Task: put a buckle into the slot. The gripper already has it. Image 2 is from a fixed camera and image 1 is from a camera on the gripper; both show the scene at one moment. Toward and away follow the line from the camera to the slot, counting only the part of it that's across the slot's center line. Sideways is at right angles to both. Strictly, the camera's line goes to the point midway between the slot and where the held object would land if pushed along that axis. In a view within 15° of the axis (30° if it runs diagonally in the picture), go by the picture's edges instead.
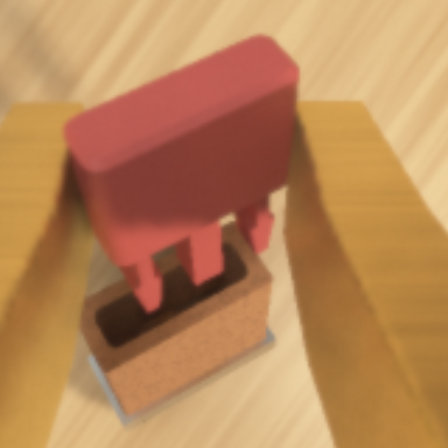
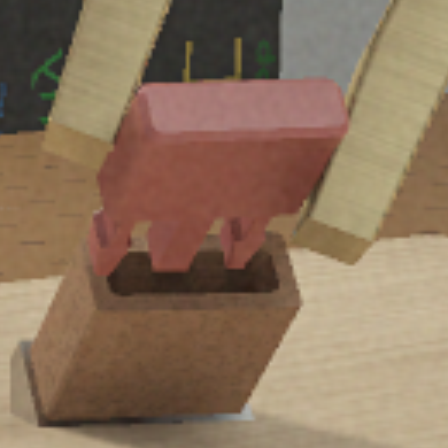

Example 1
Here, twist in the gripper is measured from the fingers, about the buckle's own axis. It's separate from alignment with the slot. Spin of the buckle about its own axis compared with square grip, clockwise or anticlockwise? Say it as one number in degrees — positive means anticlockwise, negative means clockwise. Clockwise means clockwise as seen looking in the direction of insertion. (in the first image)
29
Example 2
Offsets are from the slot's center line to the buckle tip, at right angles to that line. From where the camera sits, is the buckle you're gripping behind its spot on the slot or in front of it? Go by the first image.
Behind
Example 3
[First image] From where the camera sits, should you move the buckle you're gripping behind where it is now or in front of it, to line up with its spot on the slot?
In front
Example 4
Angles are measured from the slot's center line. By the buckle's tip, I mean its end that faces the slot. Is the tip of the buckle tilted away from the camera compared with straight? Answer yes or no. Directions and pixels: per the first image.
no
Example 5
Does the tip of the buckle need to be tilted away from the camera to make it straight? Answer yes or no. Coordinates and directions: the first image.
yes
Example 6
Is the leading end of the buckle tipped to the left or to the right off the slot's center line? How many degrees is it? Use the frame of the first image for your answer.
0°
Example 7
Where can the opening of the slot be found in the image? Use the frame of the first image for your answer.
(172, 293)
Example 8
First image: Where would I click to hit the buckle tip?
(199, 265)
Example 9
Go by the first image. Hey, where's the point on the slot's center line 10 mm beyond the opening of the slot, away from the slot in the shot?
(167, 268)
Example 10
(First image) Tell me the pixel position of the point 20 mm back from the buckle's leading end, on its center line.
(192, 192)
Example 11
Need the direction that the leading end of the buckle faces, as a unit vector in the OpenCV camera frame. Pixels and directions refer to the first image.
[0.05, 0.54, 0.84]
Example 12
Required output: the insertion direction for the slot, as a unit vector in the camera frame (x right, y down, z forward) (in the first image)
[0.04, 0.45, 0.89]
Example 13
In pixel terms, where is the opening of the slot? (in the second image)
(191, 272)
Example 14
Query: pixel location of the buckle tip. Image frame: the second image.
(165, 253)
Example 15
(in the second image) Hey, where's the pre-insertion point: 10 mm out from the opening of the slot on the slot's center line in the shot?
(211, 231)
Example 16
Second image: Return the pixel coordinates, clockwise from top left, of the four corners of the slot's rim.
(99, 252), (269, 248), (281, 291), (110, 296)
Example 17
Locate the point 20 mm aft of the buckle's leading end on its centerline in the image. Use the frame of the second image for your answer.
(204, 181)
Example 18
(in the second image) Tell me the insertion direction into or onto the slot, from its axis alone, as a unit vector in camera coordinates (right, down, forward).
[-0.18, 0.55, 0.82]
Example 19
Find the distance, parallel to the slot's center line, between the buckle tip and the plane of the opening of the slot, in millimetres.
5 mm
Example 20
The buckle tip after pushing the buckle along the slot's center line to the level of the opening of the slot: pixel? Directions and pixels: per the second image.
(155, 273)
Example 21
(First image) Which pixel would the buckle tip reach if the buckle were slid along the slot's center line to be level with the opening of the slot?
(200, 277)
